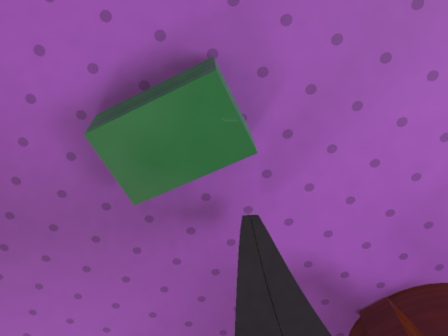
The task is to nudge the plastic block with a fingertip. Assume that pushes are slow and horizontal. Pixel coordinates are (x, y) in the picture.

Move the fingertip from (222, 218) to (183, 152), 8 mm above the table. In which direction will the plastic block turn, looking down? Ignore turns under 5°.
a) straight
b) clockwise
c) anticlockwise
a
